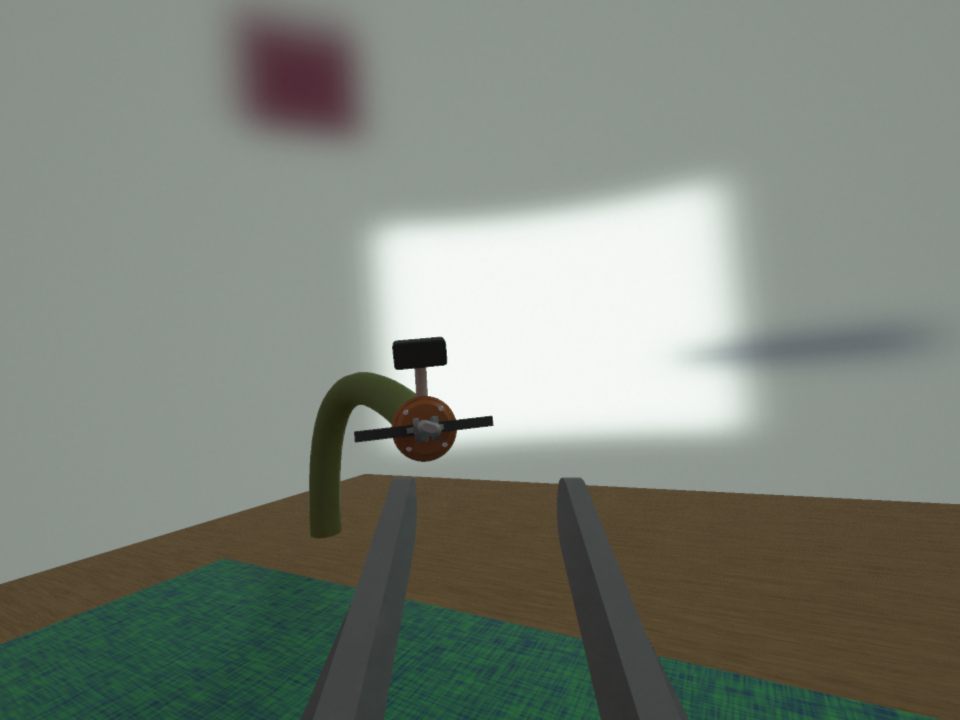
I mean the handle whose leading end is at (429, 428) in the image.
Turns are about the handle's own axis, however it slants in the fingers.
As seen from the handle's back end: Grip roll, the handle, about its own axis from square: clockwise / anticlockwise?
anticlockwise
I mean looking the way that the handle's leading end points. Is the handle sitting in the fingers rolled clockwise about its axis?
no
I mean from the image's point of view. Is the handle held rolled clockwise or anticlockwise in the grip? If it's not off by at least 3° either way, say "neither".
clockwise
